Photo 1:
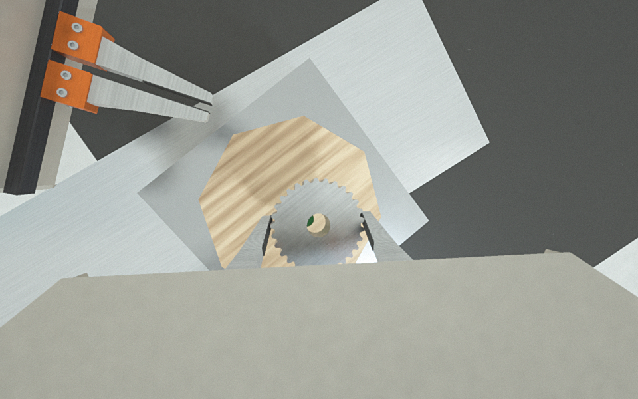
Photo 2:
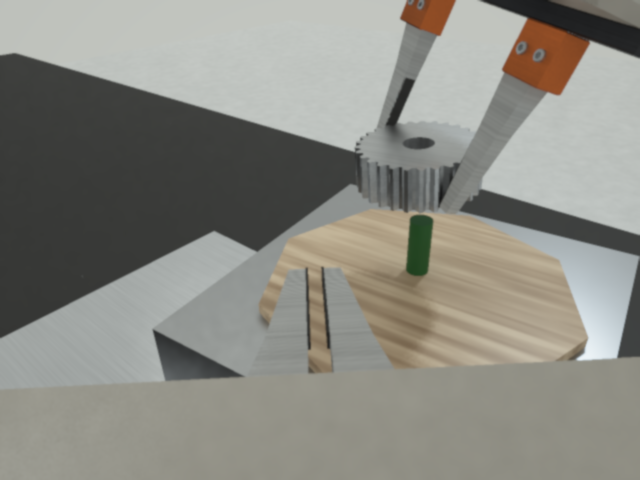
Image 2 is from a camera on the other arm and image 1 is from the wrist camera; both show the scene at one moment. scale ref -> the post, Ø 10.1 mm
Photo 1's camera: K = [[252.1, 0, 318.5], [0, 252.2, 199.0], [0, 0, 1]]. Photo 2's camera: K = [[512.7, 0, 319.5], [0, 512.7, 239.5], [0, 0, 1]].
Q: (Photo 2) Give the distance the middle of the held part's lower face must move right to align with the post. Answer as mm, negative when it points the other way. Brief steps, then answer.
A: Leading end at [418, 182], post at [421, 220]
Gap along the axis ≈ 15.9 mm
Pushed straight on, it lands at [415, 216]
Its miss has a component of 6.7 px left
Scale that way ≈ 2.35 px/mm
Offset = 6.7 / 2.35 = 2.9 mm
=> 2.9
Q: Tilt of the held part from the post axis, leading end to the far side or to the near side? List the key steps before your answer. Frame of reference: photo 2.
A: If it were straight, the held part would be seen about 65° from end-on
It's seen about 64° from end-on
Its rear end leans 65 - 64 = 1° to the near side, so its leading end points to the far side
=> Far side
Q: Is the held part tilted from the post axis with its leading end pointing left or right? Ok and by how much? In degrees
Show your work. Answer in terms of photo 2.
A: Leading end at [418, 182]
10 mm back along its center line: [418, 160]
If it were straight, that would be at [420, 160]
The difference has a component of 1.6 px left
At about 2.48 px/mm, that's 1.6 / 2.48 = 0.6 mm
Its rear end leans asin(0.6 / 10) = 3° that way, so its leading end points right
=> 3° right
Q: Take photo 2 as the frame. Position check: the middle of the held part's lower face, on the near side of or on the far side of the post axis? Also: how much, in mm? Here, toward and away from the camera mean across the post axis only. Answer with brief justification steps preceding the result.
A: Leading end at [418, 182], post at [421, 220]
Gap along the axis ≈ 15.9 mm
Pushed straight on, it lands at [415, 216]
Its miss has a component of 3.4 px to the far side
Scale that way ≈ 1.11 px/mm
Offset = 3.4 / 1.11 = 3.1 mm
=> 3.1 mm to the far side
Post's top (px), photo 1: [306, 219]
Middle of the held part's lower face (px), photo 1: [315, 222]
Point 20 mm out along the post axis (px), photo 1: [309, 225]
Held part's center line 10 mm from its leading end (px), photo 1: [317, 223]
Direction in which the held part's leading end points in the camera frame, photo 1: [-0.13, -0.02, 0.99]
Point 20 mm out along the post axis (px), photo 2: [425, 177]
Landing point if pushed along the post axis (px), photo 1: [312, 217]
